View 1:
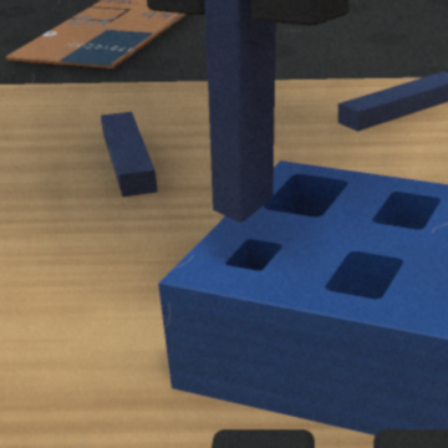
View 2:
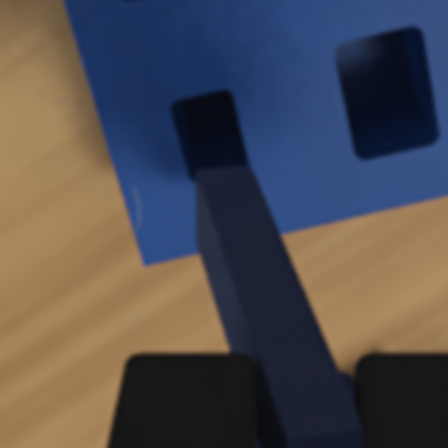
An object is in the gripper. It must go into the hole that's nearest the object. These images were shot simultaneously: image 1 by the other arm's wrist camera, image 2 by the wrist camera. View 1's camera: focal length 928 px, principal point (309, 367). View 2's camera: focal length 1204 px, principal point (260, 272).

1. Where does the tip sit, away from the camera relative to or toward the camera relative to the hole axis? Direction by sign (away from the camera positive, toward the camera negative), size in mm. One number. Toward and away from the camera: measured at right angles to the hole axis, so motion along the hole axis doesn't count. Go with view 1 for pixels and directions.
-3.5

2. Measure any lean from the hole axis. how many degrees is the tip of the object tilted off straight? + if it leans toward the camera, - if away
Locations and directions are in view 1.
-10°

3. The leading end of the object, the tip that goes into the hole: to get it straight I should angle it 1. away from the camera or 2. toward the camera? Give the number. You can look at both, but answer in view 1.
2

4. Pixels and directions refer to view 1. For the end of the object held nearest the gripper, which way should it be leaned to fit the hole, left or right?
left

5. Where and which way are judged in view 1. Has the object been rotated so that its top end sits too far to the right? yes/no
yes

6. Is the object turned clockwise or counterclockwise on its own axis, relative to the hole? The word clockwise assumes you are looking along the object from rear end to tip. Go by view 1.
clockwise

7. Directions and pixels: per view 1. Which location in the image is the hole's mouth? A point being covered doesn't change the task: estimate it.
(254, 254)

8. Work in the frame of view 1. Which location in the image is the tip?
(243, 203)

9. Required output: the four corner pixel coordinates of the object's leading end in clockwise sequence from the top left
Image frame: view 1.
(211, 209), (244, 184), (274, 196), (241, 223)

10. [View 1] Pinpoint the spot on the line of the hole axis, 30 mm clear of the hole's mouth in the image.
(245, 93)

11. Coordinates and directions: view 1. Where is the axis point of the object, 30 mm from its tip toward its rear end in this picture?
(241, 36)

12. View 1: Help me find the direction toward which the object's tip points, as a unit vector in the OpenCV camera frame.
[-0.04, 0.70, 0.71]

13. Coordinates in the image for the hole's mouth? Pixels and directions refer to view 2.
(210, 137)

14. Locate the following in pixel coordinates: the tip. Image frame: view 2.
(223, 206)

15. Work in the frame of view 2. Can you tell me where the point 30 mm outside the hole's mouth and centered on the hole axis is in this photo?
(219, 247)

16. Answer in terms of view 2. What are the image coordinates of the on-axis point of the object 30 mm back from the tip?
(283, 370)

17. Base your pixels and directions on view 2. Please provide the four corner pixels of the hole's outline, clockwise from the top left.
(168, 102), (231, 87), (251, 170), (190, 185)

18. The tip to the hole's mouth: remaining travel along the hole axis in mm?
12.0 mm

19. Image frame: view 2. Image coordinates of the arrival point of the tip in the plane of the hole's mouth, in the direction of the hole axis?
(220, 166)

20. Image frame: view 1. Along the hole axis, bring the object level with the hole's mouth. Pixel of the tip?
(247, 264)

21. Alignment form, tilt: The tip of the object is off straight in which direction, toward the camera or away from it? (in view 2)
The tip is off straight by 7° toward the camera.

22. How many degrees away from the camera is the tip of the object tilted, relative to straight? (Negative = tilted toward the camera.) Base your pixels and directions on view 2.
-7°

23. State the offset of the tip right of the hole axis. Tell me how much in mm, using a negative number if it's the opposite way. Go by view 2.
0.8

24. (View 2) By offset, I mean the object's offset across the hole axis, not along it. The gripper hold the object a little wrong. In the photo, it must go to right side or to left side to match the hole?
Left side
